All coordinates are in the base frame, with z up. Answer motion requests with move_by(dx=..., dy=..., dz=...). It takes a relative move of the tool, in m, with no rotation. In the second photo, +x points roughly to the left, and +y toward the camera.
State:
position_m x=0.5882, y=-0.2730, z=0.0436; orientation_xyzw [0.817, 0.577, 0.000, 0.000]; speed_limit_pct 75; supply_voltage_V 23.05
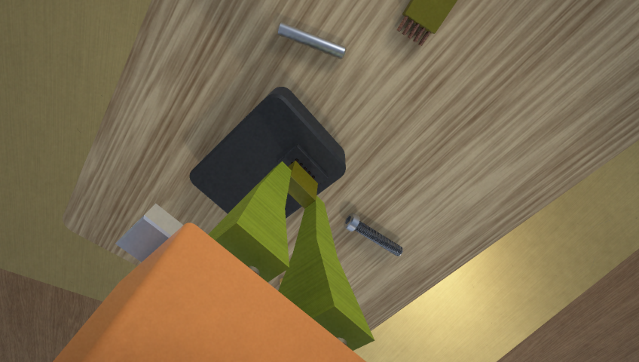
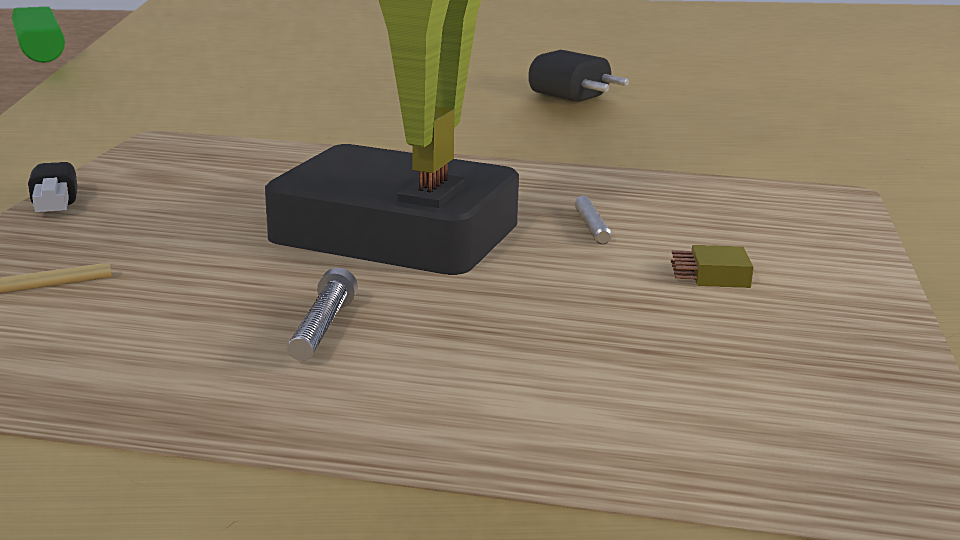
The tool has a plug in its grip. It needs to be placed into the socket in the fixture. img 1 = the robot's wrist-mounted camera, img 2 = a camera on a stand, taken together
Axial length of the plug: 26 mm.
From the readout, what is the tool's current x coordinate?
0.5882
